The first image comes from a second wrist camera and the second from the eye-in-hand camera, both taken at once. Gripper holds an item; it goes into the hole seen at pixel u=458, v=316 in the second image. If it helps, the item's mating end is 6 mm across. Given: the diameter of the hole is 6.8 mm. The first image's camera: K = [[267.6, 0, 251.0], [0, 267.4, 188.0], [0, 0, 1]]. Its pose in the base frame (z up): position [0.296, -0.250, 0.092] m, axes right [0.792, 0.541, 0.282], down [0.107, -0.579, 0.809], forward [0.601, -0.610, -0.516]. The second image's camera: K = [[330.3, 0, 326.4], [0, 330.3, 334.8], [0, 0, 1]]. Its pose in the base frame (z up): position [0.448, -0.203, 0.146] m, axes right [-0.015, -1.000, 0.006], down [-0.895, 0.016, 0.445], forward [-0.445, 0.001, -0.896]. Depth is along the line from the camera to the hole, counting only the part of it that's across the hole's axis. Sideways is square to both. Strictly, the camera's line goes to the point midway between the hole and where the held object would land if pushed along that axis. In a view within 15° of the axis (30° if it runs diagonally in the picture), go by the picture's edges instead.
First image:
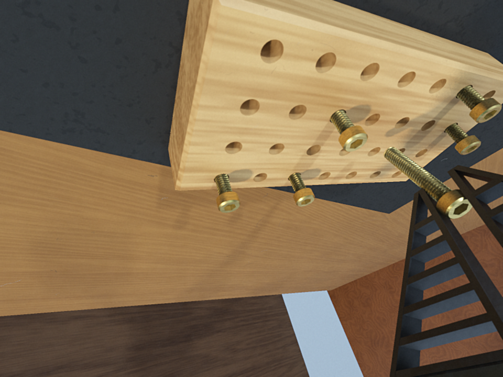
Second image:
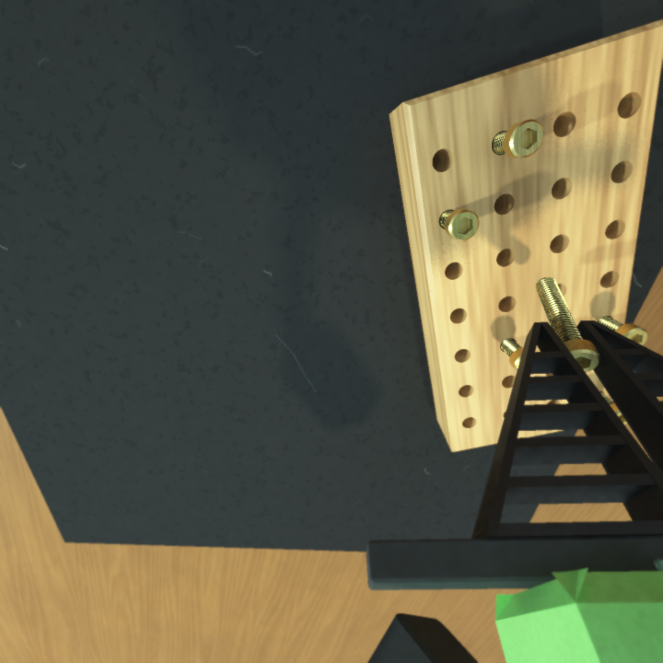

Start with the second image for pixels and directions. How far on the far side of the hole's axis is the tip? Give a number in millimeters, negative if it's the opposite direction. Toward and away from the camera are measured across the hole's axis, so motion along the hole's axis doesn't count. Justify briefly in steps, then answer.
The second image: tip at (545, 283), hole at (458, 316)
The first image: tip at (389, 152), hole at (406, 79)
Let g be the gap along the axis, d the offset away from the second image's camera, and s the offset downward in the second image
s ≈ -26.7 mm
In the second image it looks 9.9 mm out along the axis: 0.52 g + 0.84 d + 0.15 s = 9.9
In the first image it looks 18.9 mm out along the axis: 0.83 g - 0.29 d - 0.48 s = 18.9
Solving: g = 10.8 mm, d = 9.9 mm
Answer: +9.9

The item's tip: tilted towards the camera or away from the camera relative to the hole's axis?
Away

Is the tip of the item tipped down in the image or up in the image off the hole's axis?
Up
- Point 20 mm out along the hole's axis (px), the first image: (442, 116)
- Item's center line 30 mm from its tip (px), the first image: (441, 193)
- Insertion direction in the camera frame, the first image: [-0.28, -0.81, 0.52]
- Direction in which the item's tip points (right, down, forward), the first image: [-0.19, -0.58, 0.79]
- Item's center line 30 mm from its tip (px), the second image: (570, 342)
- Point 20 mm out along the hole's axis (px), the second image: (479, 338)
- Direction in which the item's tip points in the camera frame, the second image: [0.24, -0.66, 0.71]
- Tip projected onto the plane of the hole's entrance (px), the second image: (527, 275)
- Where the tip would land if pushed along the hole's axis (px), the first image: (376, 134)

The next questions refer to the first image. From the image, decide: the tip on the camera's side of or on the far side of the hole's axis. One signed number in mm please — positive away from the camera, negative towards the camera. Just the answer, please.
+19.9

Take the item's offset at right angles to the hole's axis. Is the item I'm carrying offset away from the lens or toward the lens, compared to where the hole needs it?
It's offset away from the lens.
